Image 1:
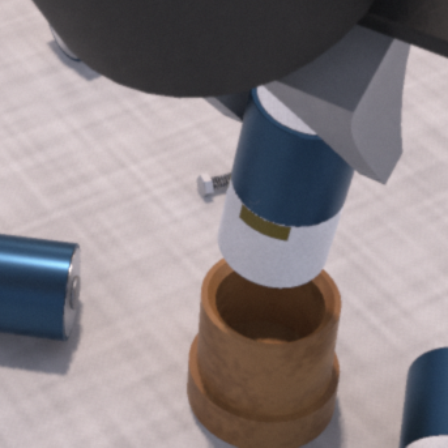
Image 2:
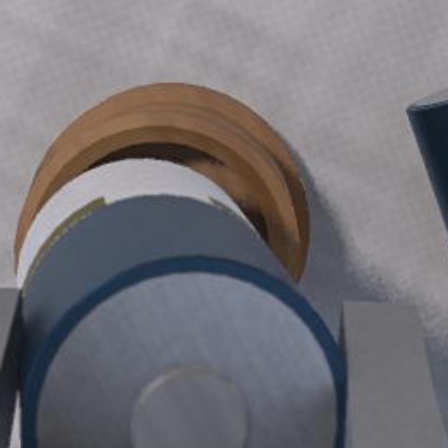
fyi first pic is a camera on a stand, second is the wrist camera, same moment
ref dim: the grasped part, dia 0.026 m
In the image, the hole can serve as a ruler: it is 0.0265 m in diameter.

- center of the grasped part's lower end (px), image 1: (272, 244)
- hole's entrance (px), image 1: (270, 296)
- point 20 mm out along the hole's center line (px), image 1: (277, 235)
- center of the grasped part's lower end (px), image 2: (139, 278)
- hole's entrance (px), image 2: (157, 256)
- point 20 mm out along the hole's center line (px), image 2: (147, 284)
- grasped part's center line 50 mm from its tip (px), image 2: (189, 422)
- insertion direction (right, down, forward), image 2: [-0.03, -0.01, 1.00]
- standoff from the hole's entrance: 17 mm
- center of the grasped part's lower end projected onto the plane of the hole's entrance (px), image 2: (148, 255)
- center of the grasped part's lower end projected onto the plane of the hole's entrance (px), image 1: (266, 294)
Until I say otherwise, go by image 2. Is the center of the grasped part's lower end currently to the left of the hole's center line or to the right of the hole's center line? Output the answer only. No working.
left
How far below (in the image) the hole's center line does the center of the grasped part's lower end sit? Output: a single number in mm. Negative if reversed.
0
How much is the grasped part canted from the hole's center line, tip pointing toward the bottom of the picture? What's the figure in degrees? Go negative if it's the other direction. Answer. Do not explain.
-4
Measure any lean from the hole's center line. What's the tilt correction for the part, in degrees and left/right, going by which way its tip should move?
8° right
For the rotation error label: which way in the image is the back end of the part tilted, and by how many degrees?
Right, 8°
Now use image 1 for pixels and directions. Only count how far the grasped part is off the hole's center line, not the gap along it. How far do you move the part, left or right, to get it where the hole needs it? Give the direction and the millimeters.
1 mm right
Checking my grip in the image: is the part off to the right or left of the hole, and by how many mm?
Left, 1 mm
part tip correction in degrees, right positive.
6
